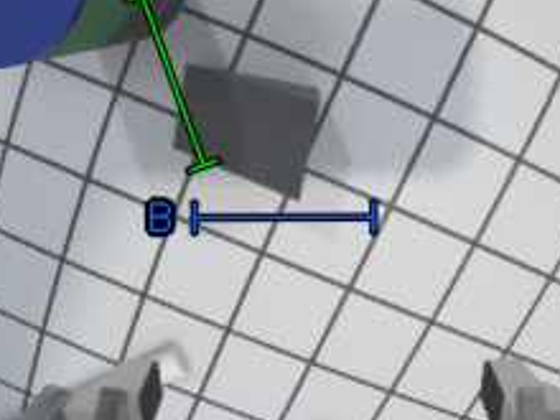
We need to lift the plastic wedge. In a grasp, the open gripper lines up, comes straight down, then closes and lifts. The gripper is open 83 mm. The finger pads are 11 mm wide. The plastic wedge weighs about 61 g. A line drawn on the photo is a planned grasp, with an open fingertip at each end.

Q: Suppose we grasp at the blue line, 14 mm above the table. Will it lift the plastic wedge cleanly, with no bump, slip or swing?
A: No
